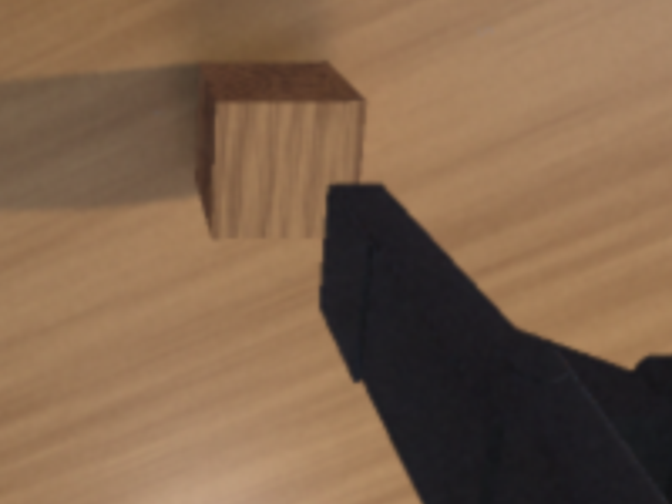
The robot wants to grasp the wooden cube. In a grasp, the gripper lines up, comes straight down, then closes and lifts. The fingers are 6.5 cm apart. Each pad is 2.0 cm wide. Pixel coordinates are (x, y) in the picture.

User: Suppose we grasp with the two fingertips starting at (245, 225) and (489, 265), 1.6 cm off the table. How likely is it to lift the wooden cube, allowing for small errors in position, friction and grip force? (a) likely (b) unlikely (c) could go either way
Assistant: b
